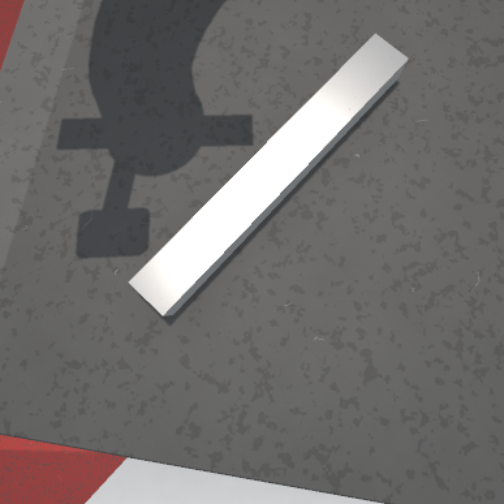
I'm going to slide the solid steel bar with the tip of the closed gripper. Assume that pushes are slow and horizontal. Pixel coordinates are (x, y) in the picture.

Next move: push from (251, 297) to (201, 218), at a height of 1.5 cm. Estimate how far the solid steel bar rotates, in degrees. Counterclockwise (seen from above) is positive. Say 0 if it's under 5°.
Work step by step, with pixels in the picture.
In the picture, it goes mostly up.
The center of mass is at (277, 170).
The push's line passes left of the center of mass.
Pushing up, left of the center of mass, turns it clockwise.
Answer: -17
